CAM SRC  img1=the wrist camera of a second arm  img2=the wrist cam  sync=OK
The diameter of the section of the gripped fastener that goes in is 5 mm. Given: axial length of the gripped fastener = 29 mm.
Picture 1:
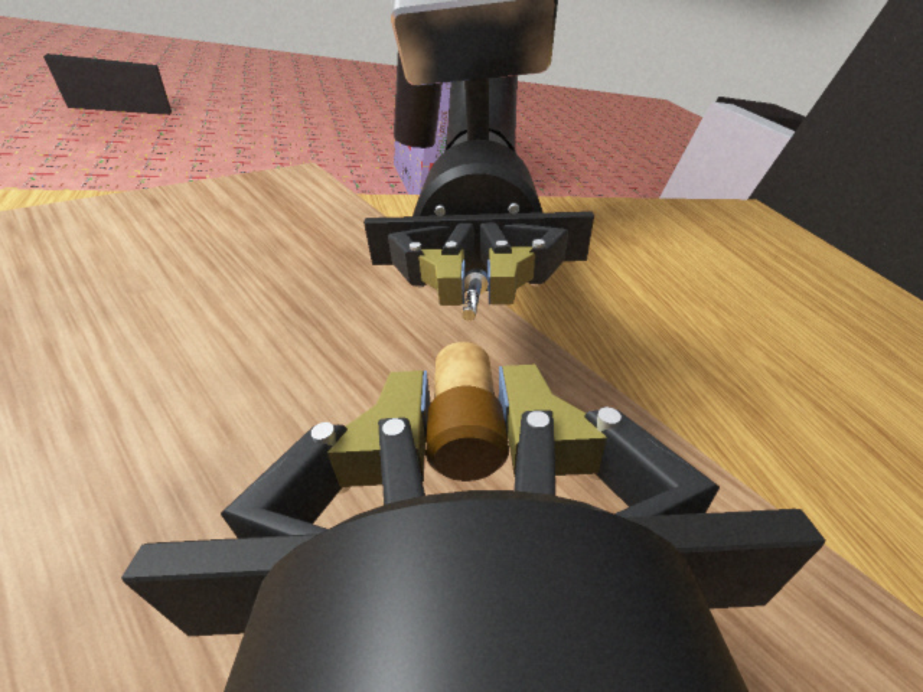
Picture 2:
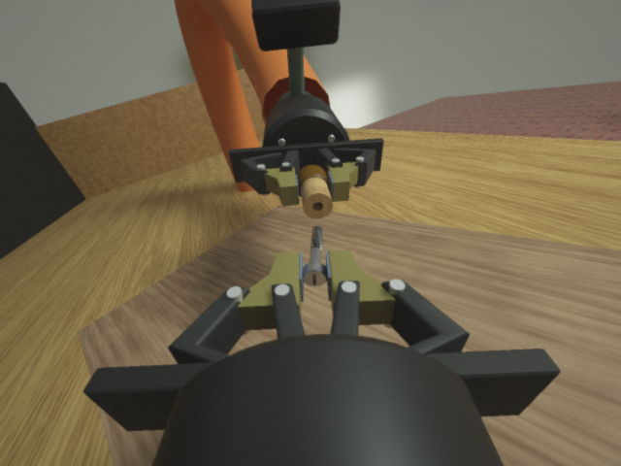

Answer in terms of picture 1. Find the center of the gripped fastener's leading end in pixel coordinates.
[468, 315]
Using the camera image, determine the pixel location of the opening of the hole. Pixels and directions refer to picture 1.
[462, 364]
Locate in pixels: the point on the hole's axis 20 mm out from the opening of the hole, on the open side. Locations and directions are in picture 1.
[460, 326]
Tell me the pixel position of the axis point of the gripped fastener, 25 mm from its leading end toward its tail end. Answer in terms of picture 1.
[475, 284]
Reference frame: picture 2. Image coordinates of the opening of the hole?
[317, 206]
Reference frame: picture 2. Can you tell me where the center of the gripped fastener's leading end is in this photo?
[317, 229]
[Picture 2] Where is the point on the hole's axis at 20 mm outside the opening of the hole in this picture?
[322, 228]
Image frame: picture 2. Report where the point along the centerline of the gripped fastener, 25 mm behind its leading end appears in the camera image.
[315, 270]
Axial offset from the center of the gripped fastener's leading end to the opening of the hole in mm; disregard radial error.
23.3 mm
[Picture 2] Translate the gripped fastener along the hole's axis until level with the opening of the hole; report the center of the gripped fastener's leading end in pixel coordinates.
[312, 203]
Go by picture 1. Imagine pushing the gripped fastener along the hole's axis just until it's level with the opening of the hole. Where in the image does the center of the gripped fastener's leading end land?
[472, 357]
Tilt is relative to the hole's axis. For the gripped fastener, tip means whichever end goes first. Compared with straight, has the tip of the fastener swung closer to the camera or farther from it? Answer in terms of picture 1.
closer
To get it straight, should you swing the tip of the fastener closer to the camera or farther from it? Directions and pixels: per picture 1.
farther
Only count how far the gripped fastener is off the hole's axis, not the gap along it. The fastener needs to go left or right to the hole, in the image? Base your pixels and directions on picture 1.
Left
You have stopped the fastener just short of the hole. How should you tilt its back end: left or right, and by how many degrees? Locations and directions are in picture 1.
Left, 9°
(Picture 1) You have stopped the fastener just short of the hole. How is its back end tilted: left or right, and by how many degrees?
Right, 9°
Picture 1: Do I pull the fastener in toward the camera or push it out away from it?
Push it out away from the camera, 2.3 mm.
